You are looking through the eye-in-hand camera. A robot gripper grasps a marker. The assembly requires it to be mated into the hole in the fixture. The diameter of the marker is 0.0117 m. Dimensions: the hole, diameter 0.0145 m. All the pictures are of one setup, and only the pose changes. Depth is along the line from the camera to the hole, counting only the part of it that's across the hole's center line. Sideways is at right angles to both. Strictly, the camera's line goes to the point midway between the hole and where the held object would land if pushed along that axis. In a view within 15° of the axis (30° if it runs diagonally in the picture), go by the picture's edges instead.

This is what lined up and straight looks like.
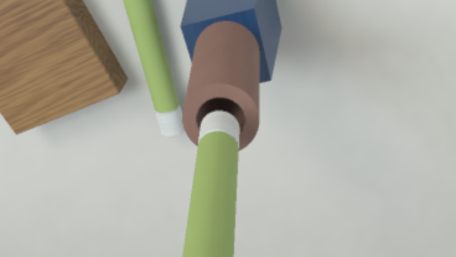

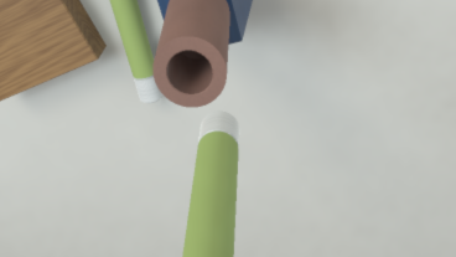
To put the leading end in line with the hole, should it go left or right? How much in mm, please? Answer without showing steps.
Left, 11 mm

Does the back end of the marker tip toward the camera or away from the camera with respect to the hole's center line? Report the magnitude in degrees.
Toward, 1°

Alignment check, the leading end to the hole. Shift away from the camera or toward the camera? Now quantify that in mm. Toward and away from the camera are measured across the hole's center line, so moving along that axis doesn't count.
Toward, 5 mm
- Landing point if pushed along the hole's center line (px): [222, 92]

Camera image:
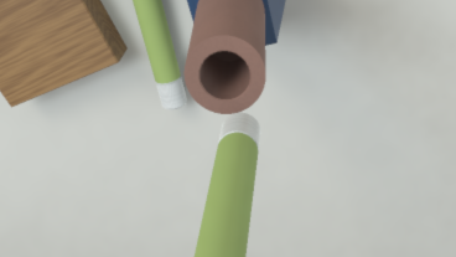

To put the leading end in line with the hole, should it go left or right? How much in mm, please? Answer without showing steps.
Left, 6 mm

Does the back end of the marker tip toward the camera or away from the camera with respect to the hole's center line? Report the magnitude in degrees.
0°

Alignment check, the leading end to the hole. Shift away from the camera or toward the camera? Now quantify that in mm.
Toward, 15 mm
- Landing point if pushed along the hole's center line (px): [241, 124]

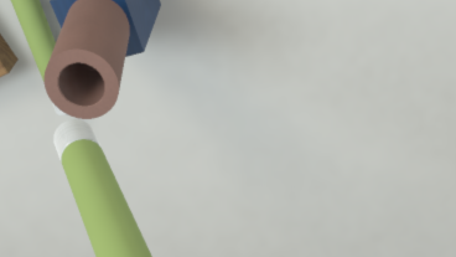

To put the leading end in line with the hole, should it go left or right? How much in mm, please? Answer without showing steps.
Left, 2 mm

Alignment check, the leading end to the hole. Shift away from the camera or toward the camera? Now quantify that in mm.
Toward, 1 mm
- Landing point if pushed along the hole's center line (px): [86, 90]

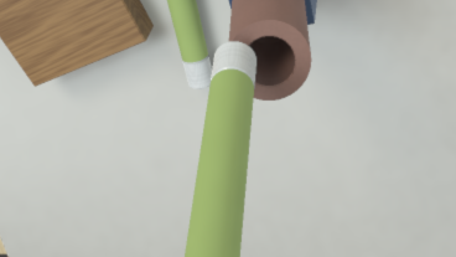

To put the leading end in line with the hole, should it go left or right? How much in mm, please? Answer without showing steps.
Right, 9 mm

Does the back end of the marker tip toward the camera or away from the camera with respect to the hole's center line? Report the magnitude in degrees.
Away, 10°

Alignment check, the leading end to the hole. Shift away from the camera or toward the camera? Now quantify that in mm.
Away, 2 mm
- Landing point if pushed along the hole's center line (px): [235, 54]

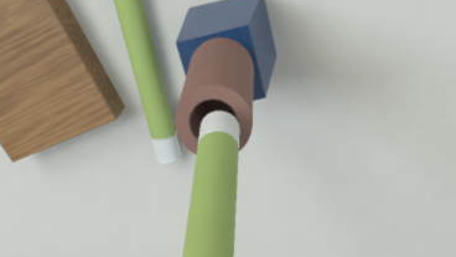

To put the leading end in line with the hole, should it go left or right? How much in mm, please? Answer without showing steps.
Left, 2 mm

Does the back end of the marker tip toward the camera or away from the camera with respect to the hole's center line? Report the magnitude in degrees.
Away, 6°
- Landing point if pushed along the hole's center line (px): [220, 123]

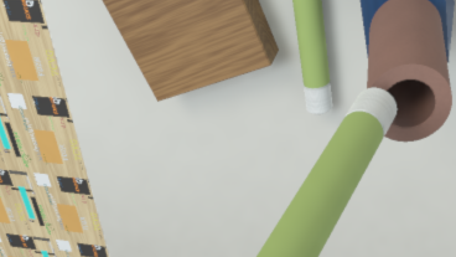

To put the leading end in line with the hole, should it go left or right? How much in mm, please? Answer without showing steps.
Right, 9 mm

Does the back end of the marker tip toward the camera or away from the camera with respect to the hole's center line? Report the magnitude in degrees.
Away, 2°

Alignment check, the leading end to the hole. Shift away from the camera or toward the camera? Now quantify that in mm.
Away, 2 mm
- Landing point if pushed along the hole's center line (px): [377, 100]

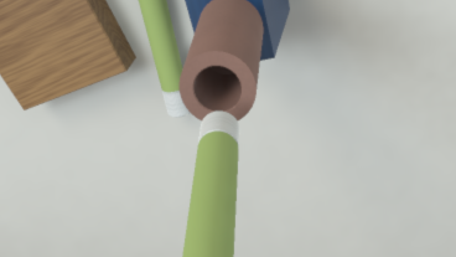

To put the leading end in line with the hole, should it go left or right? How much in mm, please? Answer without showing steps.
Left, 3 mm

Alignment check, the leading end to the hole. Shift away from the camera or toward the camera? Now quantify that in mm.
Toward, 7 mm
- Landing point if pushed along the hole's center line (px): [223, 112]
